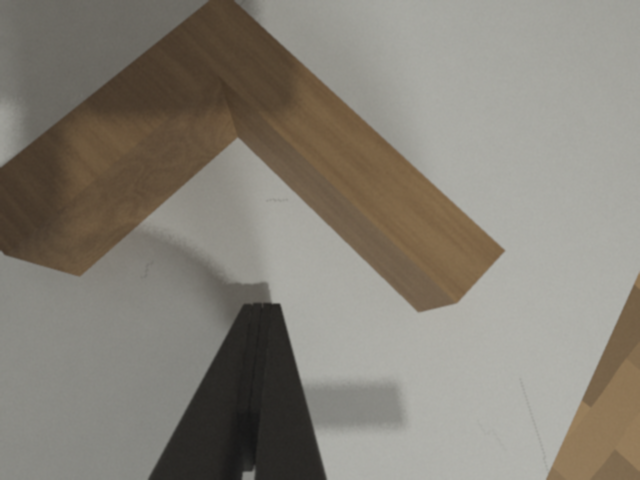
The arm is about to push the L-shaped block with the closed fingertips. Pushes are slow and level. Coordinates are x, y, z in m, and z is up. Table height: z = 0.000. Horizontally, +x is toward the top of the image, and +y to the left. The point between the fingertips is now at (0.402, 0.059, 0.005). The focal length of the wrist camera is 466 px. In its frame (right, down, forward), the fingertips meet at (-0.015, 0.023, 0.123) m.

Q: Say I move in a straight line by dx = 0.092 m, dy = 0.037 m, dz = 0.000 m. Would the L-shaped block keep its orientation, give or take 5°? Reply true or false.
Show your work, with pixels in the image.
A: The push goes from (263, 328) to (150, 19).
In the image, it goes mostly up.
The center of mass is at (246, 163). Projected to the push's height, it's at (251, 178).
The push's line passes left of the center of mass.
Pushing up, left of the center of mass, turns it clockwise.
Answer: false

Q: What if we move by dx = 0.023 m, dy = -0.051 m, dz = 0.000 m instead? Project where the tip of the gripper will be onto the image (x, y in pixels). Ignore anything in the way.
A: (451, 246)

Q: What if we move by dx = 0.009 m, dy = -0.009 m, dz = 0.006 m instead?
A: (300, 291)

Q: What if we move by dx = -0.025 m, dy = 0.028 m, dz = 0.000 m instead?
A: (149, 429)

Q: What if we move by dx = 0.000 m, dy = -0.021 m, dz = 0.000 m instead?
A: (344, 328)
